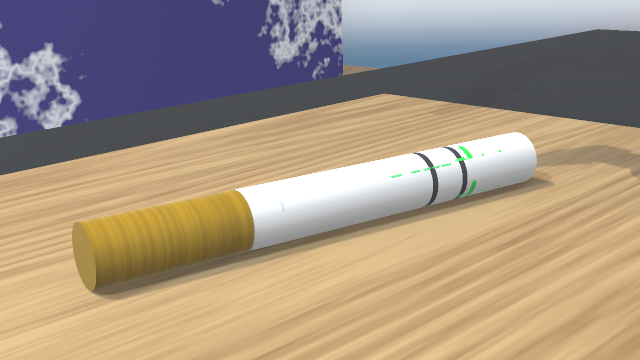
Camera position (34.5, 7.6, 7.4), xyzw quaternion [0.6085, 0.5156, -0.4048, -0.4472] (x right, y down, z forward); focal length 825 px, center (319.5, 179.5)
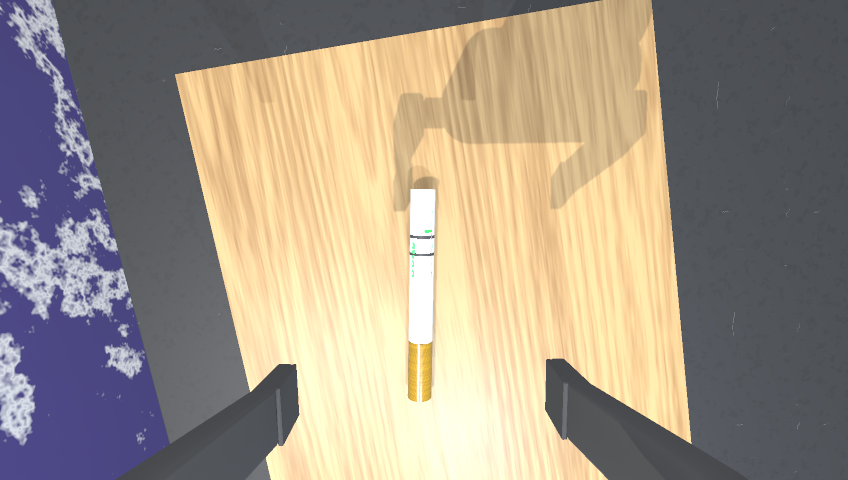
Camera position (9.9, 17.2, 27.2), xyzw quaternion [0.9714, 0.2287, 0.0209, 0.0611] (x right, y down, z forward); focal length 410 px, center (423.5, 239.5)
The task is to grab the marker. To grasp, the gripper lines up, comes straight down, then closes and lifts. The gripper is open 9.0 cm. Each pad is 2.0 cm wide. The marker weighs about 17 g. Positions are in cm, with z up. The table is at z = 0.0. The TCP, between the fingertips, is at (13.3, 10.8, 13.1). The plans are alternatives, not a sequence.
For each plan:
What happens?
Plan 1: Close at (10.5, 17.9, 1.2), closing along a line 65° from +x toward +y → It slips out as the fingers close.
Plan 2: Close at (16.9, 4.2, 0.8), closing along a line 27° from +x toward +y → It's held firmly, and lifts cleanly.
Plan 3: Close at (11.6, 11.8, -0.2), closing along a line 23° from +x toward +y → A finger hits the table on the way in.
